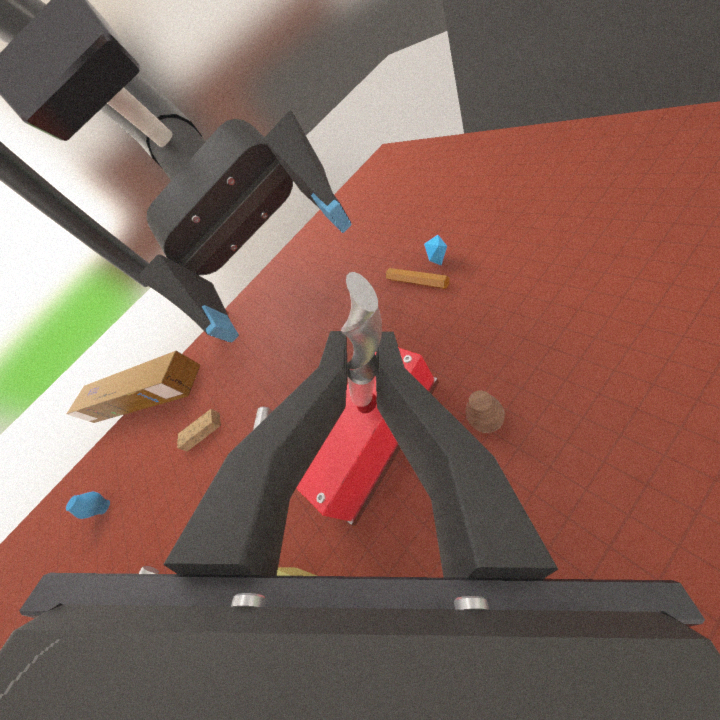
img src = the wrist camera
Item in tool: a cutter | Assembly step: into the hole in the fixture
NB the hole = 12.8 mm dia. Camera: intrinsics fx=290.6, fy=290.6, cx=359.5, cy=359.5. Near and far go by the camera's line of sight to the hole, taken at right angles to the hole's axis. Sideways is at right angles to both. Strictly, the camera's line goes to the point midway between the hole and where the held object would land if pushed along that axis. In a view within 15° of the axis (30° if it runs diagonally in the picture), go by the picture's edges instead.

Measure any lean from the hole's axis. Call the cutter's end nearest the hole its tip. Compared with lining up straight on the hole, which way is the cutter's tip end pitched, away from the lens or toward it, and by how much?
Away from the lens, 28°
